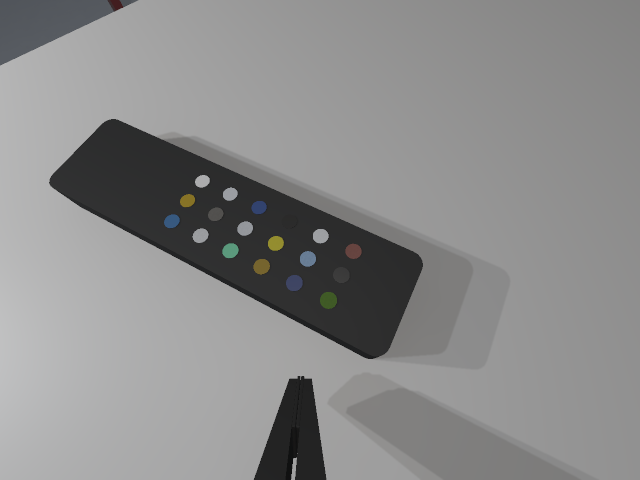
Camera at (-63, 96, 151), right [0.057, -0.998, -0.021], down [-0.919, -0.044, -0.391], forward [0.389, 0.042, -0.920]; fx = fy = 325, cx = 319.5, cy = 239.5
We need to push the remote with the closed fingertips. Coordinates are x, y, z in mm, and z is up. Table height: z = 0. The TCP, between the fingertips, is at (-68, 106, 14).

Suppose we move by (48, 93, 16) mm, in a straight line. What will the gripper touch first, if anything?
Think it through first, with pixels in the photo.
Path of the gripper's tip: (301, 390) to (80, 248)
Height above the table: 14 mm to 30 mm
Nothing is in the way.
Answer: Nothing

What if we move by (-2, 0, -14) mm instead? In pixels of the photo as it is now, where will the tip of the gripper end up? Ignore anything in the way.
(303, 395)
